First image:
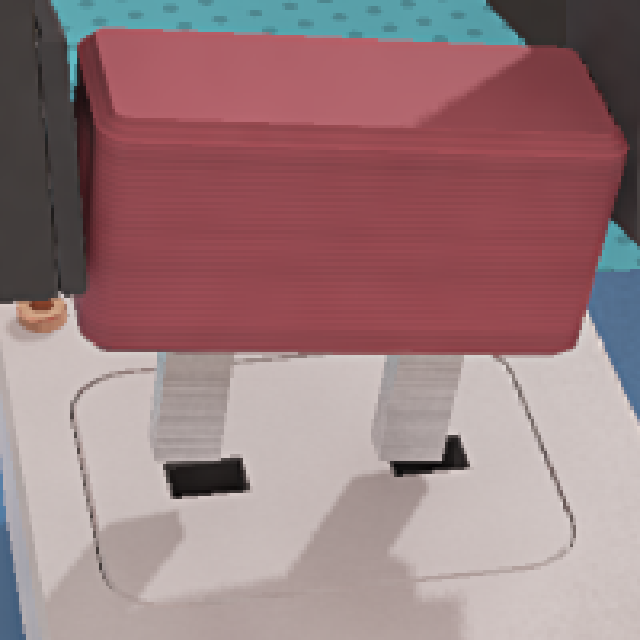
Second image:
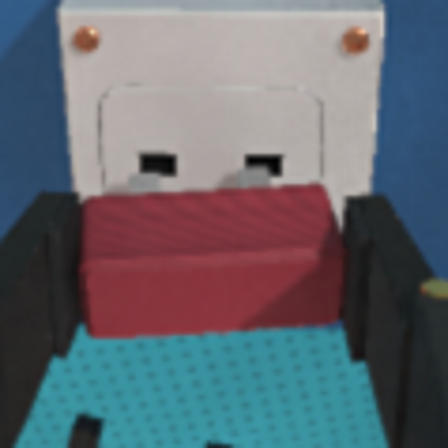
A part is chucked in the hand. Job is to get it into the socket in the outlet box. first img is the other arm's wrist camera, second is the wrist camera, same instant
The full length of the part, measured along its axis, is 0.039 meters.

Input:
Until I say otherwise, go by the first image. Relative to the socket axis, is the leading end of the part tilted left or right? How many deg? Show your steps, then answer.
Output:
Leading end at (295, 452)
30 mm back along its center line: (341, 177)
If it were straight, that would be at (300, 179)
The difference has a component of 40.3 px right
At about 11.42 px/mm, that's 40.3 / 11.42 = 3.5 mm
Its tail end leans asin(3.5 / 30) = 7° that way, so its leading end points left
Final answer: 7 degrees left
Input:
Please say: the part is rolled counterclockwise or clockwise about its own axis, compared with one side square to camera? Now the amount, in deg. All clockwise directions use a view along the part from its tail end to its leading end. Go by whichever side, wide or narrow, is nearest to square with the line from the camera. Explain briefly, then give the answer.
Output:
Across its leading end, its midline runs from (150, 452) to (435, 451)
Square to the camera, that would run from (150, 426) to (439, 477)
So it's rolled about 16° counterclockwise
Final answer: 16 degrees counterclockwise
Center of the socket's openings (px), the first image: (317, 466)
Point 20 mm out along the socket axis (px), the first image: (322, 294)
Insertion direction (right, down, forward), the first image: [-0.03, 0.68, 0.73]
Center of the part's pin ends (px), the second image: (198, 177)
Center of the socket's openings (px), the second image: (210, 165)
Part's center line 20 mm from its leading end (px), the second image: (206, 234)
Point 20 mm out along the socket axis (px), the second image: (207, 221)
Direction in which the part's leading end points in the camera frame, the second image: [-0.10, -0.42, 0.90]
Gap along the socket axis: 3.0 mm
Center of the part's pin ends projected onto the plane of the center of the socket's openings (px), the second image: (198, 170)
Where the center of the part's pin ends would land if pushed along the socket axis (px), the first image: (295, 476)
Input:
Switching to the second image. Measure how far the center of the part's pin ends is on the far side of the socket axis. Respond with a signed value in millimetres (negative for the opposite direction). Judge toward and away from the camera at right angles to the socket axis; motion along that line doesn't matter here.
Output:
+1.3
